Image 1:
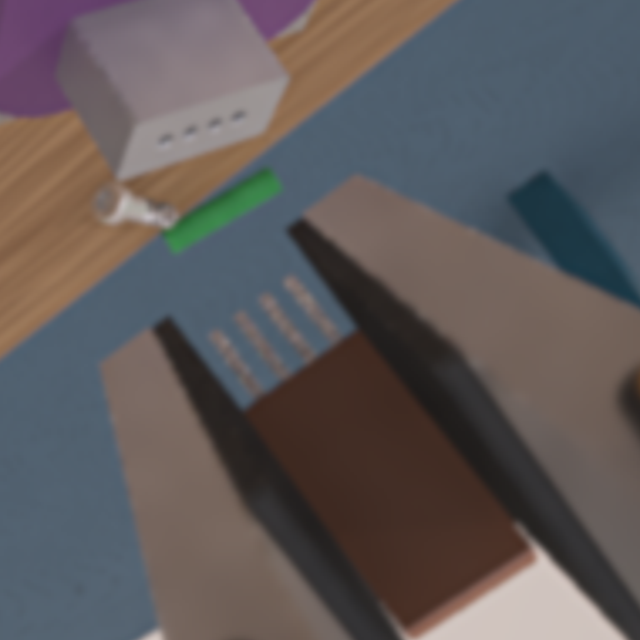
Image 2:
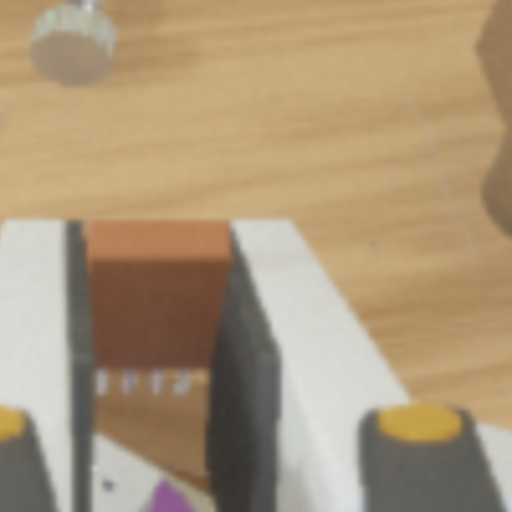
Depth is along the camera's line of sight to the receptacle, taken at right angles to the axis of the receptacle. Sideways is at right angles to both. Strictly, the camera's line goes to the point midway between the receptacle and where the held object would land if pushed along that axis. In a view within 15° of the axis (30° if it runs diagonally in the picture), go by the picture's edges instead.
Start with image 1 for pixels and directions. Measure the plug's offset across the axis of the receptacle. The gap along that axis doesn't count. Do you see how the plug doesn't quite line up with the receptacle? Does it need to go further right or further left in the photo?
It needs to go further right.
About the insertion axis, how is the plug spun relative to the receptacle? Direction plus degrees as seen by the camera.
CCW 32°
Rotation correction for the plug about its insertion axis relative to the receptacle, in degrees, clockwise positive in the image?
+32
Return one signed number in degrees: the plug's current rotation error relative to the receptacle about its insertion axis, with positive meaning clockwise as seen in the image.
-32
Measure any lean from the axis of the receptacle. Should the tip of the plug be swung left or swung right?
It should be swung right.
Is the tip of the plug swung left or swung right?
It's swung left.
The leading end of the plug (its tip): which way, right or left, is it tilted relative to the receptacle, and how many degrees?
Left, 5°
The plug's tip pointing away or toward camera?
away
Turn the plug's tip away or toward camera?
toward
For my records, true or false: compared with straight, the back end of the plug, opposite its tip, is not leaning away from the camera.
True
